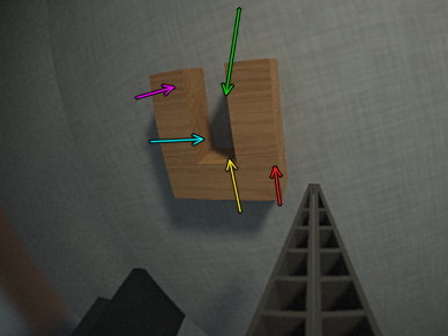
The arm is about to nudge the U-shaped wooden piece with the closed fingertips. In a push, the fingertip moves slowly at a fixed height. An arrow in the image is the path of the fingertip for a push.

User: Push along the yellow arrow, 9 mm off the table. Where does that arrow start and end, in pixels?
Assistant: From [240, 211] to [229, 160]

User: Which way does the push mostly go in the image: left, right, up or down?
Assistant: up

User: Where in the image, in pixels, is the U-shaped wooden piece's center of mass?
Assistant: [221, 137]

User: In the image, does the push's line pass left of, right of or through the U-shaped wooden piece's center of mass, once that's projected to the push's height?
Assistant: Through it

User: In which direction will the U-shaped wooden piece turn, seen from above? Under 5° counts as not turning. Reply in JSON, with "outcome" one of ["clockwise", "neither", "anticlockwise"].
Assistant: {"outcome": "neither"}
